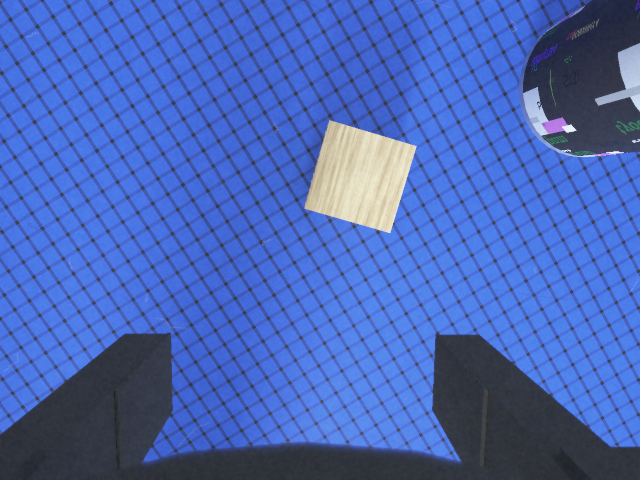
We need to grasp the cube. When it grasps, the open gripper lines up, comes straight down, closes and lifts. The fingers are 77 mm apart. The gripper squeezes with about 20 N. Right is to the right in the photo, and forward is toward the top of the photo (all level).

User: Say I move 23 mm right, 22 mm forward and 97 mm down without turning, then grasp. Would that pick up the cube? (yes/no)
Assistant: no

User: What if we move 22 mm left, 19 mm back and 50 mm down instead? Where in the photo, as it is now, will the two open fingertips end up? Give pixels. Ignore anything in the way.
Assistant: (154, 368) and (345, 368)

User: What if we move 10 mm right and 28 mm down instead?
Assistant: (222, 340) and (439, 340)

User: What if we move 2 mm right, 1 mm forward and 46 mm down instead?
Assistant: (210, 321) and (406, 322)
